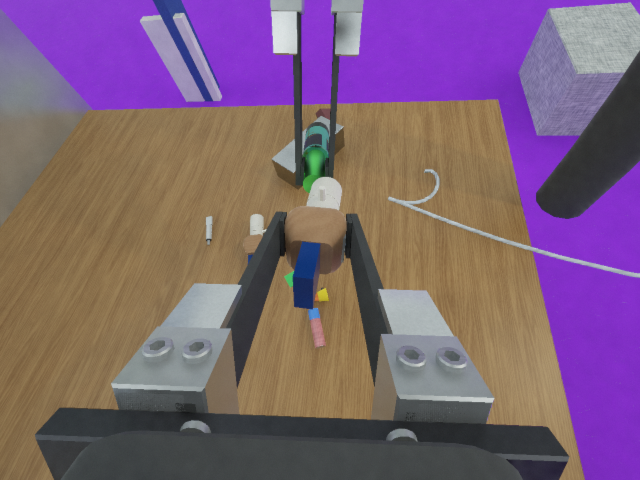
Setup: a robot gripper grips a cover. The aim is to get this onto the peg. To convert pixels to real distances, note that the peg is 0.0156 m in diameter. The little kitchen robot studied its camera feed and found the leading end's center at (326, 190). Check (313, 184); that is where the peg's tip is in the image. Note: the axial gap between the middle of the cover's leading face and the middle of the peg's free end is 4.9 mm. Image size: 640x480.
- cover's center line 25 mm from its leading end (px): (322, 210)
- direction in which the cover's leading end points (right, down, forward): [0.14, -0.62, 0.77]
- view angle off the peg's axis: 29°
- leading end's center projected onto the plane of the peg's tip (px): (326, 186)
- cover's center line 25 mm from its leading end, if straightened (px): (326, 210)
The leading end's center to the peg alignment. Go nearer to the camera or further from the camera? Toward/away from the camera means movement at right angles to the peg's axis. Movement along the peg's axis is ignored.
nearer
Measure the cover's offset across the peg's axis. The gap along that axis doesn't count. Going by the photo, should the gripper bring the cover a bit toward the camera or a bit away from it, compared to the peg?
A bit toward the camera, 1.4 mm.
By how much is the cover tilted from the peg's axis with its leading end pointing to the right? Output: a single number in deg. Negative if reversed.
6
